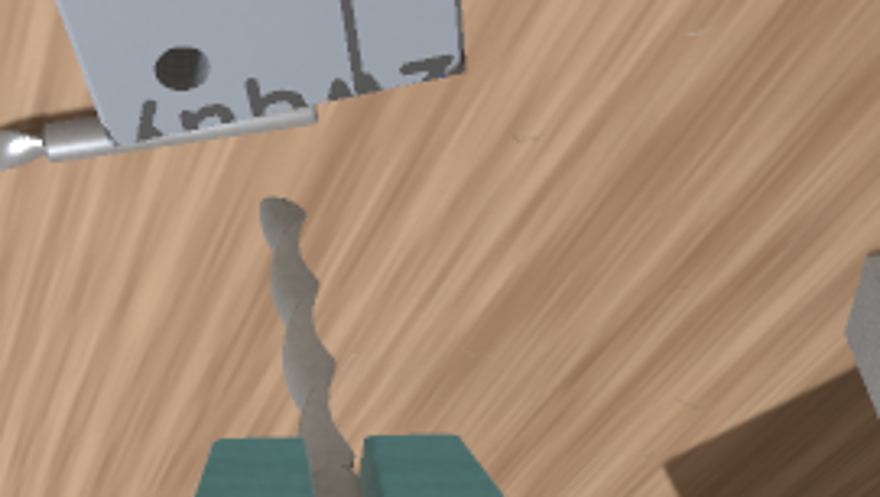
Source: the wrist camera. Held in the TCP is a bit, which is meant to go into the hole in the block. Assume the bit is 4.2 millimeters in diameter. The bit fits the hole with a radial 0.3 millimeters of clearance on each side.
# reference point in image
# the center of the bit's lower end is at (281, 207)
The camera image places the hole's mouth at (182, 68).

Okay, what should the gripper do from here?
Swing the bit's back end 13° away from the camera, pivoting on its leading end. Shift the bit 7.5 mm left and 11.0 mm toward the camera. Then guide it straight in.
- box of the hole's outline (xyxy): [154, 46, 210, 90]
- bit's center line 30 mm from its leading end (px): (321, 430)
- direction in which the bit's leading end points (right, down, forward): [-0.04, -0.68, 0.73]
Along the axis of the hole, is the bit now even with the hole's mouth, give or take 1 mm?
no
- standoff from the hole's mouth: 7.1 mm
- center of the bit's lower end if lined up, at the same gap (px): (186, 125)
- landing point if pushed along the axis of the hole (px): (274, 152)
